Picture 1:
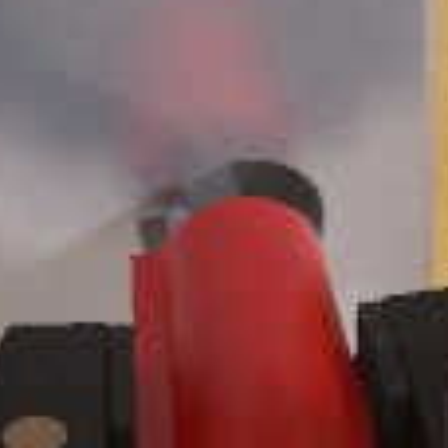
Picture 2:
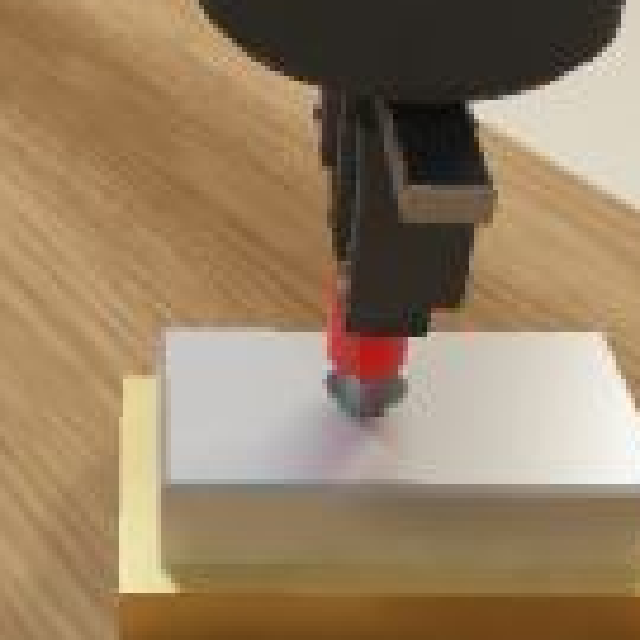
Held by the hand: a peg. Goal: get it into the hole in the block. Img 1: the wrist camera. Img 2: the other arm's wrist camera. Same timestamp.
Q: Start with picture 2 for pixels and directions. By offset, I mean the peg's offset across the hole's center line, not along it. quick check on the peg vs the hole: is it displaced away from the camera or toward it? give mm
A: toward the camera, 1.6 mm

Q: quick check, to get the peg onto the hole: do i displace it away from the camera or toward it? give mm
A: away from the camera, 1.6 mm

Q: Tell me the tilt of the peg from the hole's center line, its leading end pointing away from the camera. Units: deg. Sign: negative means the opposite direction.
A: 0
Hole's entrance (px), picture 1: (245, 228)
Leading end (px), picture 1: (239, 262)
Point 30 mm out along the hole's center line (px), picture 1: (280, 401)
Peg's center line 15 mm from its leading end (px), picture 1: (254, 349)
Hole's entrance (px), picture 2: (365, 383)
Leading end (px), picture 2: (365, 355)
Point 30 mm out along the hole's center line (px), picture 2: (380, 259)
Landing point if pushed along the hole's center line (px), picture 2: (361, 388)
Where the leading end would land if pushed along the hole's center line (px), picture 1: (231, 221)
